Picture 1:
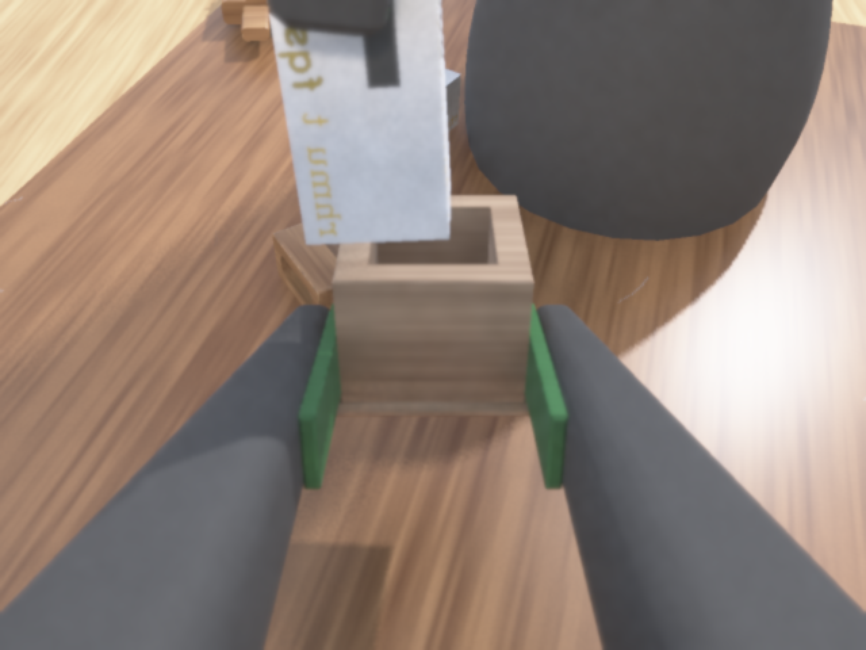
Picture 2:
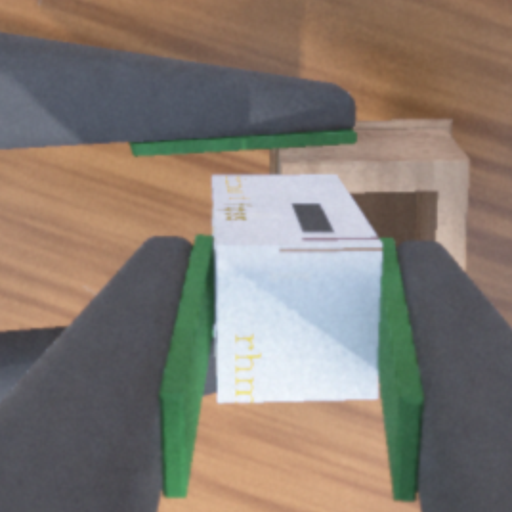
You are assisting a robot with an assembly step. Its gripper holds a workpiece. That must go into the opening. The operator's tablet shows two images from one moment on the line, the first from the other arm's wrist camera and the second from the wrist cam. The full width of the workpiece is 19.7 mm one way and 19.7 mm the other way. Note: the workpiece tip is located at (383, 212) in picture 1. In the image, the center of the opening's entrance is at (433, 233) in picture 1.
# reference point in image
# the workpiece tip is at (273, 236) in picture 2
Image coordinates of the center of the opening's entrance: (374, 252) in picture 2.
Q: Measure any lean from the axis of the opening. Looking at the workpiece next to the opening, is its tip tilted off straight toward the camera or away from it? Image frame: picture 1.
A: Its tip is tilted off toward the camera.
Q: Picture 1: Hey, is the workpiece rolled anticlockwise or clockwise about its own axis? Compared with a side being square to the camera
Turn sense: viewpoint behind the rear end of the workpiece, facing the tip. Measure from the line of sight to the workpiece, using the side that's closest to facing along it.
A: clockwise
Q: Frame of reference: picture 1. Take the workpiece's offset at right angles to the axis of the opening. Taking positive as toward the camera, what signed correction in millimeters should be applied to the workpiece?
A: -17.3 mm
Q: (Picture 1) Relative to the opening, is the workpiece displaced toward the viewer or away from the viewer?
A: Toward the viewer
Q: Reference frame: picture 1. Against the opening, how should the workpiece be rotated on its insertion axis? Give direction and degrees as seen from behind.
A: Anticlockwise 2°
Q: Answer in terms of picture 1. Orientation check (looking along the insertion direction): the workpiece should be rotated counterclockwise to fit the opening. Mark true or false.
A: True
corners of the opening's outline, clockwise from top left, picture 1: (375, 206), (490, 206), (498, 264), (367, 264)
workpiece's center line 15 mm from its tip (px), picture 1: (373, 111)
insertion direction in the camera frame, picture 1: [0.00, 0.82, 0.57]
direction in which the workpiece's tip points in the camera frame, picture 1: [0.06, 0.85, 0.53]
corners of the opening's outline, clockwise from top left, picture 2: (312, 193), (438, 190), (434, 309), (312, 312)
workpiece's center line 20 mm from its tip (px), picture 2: (283, 270)
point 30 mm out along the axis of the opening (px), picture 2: (396, 316)
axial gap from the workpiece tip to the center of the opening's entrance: 12.8 mm
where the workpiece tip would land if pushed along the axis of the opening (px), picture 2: (272, 213)
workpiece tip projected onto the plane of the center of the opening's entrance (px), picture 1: (386, 286)
